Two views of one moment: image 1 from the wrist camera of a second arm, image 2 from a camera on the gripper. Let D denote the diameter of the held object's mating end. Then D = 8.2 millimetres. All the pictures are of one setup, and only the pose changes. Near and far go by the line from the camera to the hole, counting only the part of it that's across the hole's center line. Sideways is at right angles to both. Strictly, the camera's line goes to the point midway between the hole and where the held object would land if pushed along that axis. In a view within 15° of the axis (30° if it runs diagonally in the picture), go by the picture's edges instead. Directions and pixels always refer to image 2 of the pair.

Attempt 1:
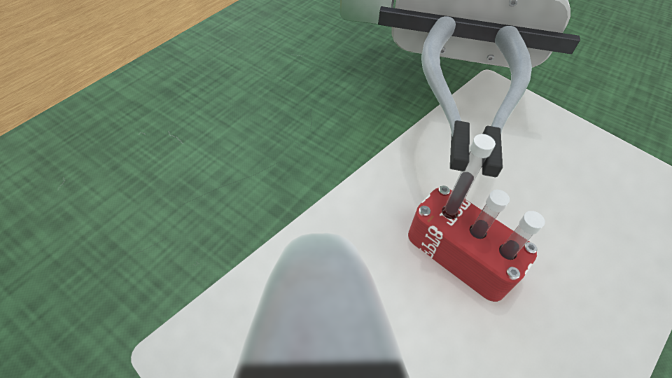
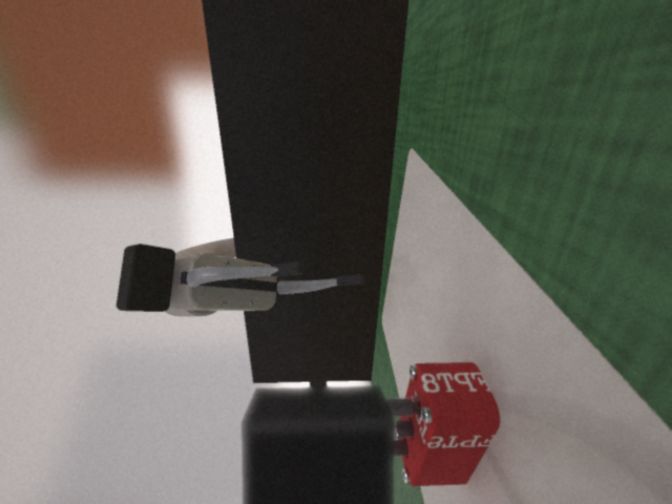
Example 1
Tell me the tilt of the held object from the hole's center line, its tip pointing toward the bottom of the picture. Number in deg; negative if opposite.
0.0
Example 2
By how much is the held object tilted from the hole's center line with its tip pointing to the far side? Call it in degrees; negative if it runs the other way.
0.0
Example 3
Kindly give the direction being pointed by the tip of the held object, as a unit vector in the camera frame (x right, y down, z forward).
[1.00, -0.01, 0.04]

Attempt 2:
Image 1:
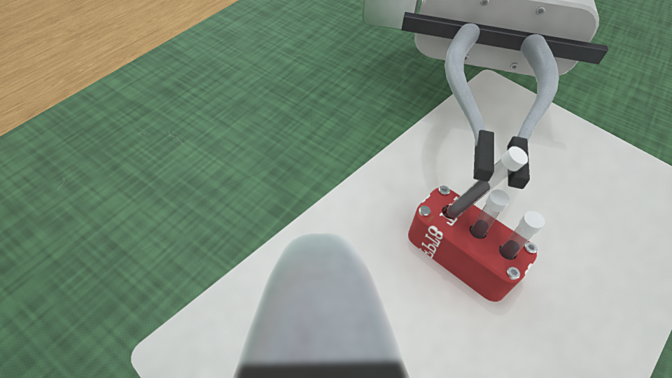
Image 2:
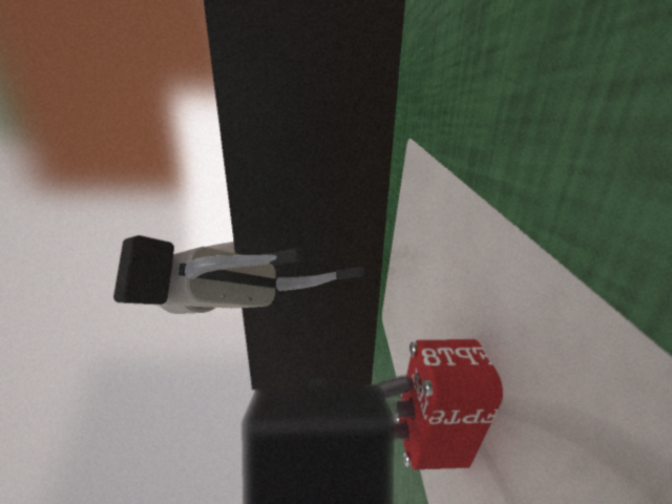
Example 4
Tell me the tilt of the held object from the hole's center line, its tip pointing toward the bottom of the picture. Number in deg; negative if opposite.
-13.7
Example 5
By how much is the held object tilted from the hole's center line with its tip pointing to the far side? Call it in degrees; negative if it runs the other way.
-7.2
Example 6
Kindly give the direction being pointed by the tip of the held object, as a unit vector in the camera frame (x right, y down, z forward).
[0.96, -0.27, 0.02]

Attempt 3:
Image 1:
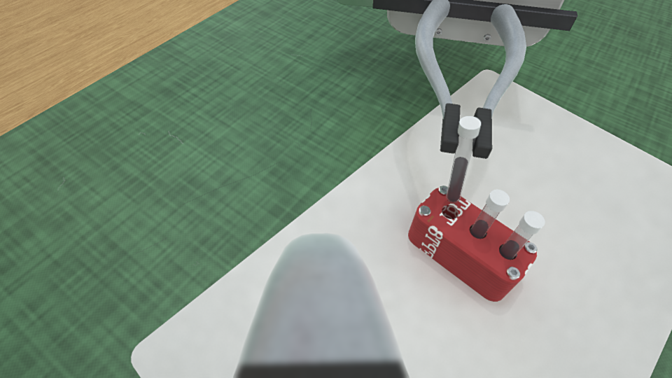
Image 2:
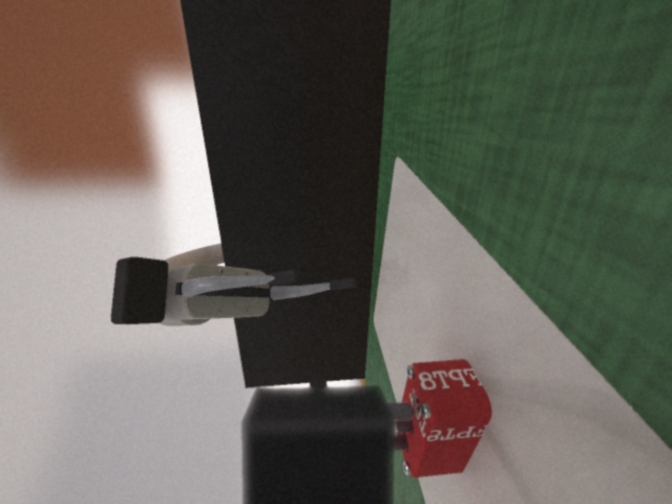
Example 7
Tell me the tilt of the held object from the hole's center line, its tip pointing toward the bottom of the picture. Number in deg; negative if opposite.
+5.3
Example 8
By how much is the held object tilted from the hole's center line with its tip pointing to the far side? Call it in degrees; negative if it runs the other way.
+5.7
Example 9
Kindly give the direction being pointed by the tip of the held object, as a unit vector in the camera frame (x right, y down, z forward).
[0.99, 0.09, 0.13]

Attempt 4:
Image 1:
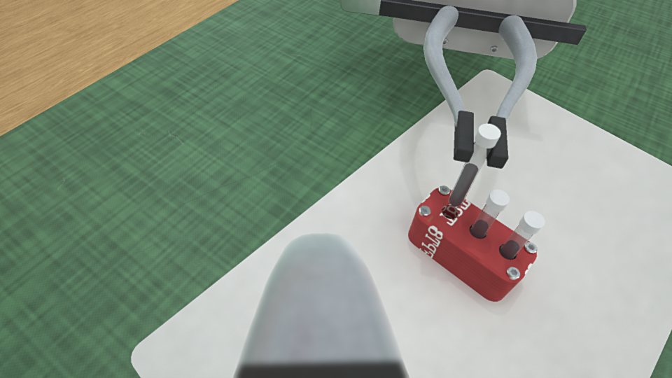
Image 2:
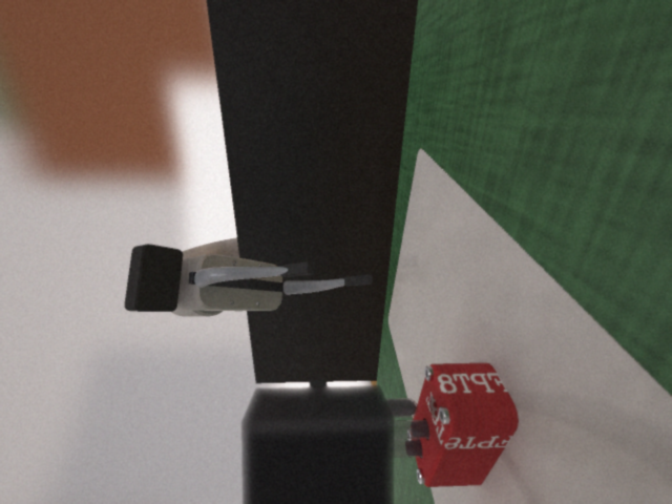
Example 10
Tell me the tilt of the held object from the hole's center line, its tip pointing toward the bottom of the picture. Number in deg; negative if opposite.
+0.3
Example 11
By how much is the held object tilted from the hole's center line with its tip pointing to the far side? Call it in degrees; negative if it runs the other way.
-0.4
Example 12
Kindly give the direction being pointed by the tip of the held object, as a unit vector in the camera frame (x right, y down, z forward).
[1.00, 0.00, 0.03]

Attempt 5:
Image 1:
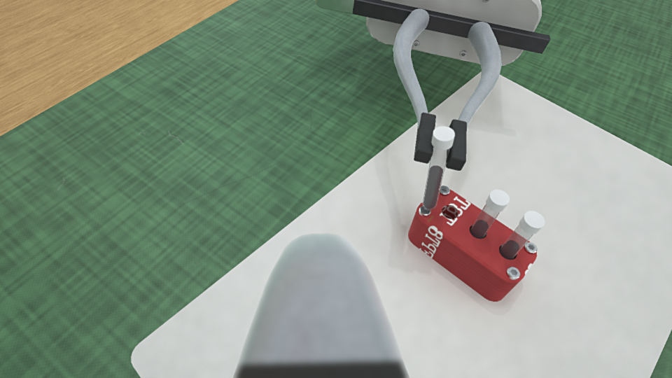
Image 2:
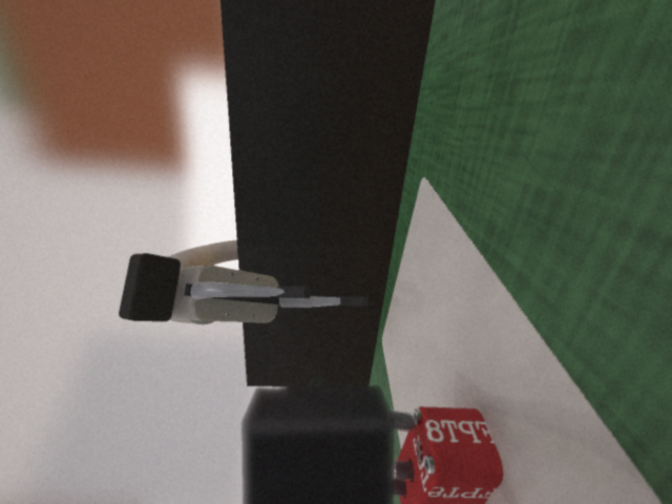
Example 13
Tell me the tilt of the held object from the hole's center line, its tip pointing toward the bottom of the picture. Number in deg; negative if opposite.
+5.2
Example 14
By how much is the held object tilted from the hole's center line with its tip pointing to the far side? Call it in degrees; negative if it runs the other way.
+3.2
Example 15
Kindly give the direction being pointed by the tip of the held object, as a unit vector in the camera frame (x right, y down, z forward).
[0.99, 0.16, 0.04]

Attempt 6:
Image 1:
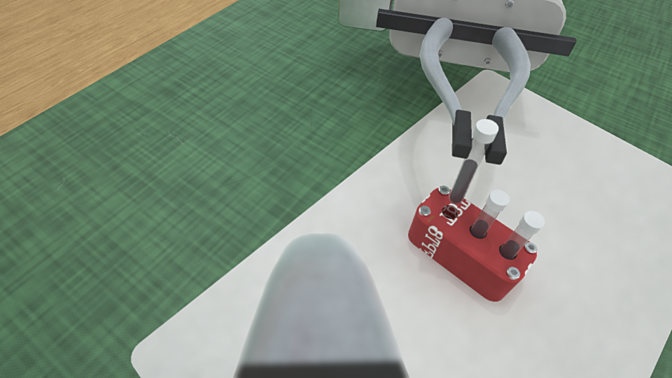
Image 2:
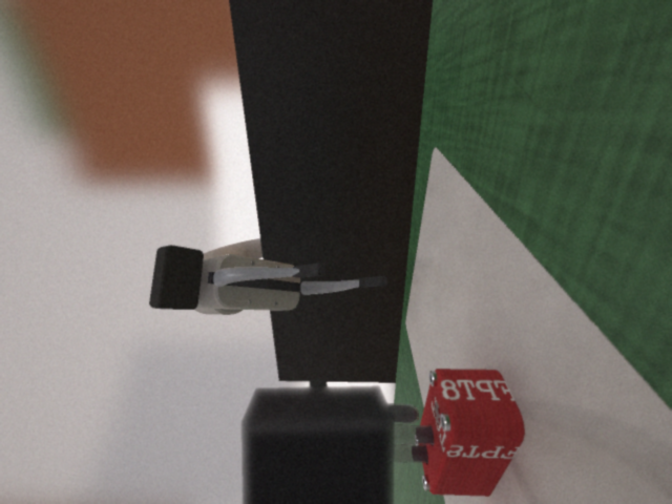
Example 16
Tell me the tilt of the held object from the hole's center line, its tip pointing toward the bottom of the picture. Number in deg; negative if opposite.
+1.6
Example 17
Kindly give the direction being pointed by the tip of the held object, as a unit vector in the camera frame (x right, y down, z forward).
[1.00, 0.02, -0.06]
